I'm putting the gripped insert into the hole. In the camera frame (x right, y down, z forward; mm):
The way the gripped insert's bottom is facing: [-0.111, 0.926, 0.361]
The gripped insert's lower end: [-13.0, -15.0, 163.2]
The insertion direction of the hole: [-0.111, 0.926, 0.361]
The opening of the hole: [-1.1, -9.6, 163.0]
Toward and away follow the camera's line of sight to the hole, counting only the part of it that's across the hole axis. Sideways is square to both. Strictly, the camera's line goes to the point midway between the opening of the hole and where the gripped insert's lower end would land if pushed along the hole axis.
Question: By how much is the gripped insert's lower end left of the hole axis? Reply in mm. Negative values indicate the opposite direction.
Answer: 12

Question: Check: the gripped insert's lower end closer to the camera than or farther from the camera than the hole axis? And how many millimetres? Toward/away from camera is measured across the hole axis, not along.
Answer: 2 mm farther

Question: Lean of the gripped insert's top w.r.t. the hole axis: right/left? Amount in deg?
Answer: 0 degrees
